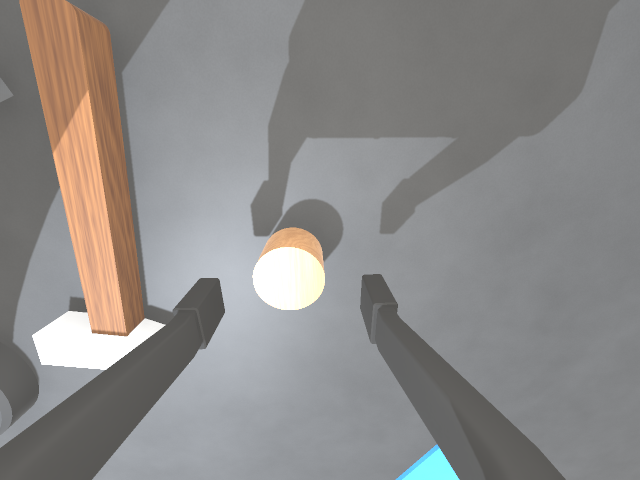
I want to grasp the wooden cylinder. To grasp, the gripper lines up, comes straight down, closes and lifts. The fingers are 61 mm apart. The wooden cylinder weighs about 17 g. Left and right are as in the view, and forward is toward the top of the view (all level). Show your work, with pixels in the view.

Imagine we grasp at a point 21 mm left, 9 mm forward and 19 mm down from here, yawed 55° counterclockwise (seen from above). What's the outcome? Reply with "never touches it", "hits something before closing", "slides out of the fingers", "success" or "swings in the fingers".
Open fingertips: [225, 300] and [284, 207]
Their height above the table: 22 mm
Way in: clear.
The fingers overlap it by 8 mm from their tips.
They meet a corner or a slope.
That's too steep for friction to hold.
Answer: slides out of the fingers
